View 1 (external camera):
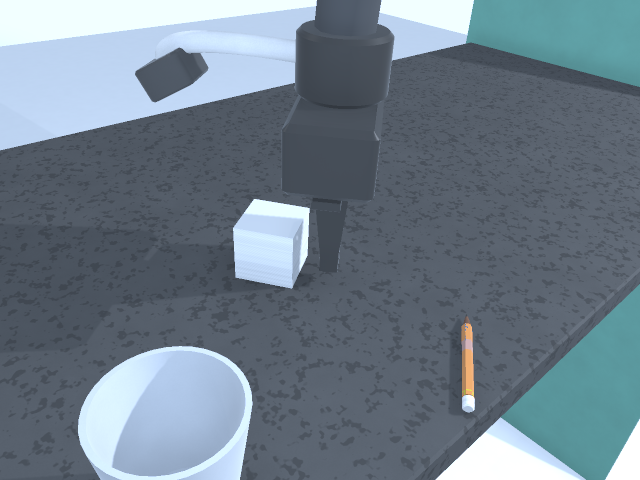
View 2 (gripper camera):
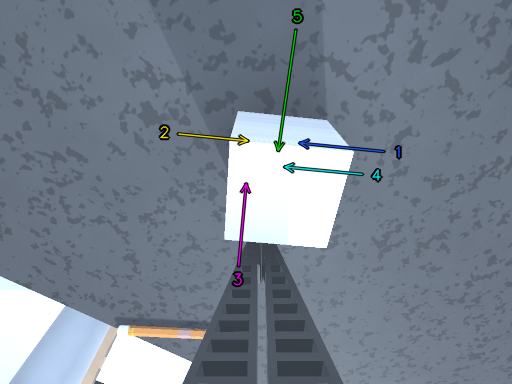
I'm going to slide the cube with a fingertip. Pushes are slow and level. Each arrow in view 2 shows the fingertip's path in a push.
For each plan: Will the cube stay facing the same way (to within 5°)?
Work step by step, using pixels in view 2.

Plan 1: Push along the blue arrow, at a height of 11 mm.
Center of mass: (279, 175)
Path: (384, 151) to (300, 143)
Looking along the push, its line passes 14 mm right of the center of mass.
Pushing on the right turns it counterclockwise.
Answer: No.
